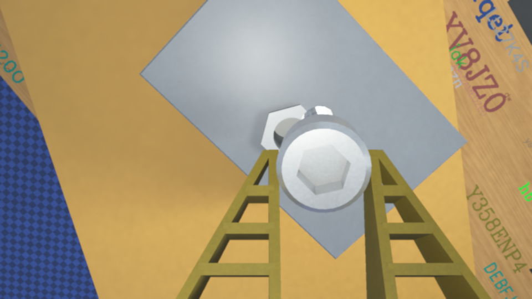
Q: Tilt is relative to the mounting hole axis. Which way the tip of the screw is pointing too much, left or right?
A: It points too much to the right.
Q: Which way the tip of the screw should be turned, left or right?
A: It should be turned to the left.
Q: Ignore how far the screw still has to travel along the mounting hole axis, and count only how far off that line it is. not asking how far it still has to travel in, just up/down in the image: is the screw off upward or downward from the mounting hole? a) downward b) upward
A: b
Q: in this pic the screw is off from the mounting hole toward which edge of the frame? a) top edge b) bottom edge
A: a
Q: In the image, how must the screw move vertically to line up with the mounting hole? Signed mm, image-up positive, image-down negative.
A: -8 mm
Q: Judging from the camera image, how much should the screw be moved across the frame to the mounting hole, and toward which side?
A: 10 mm toward the left
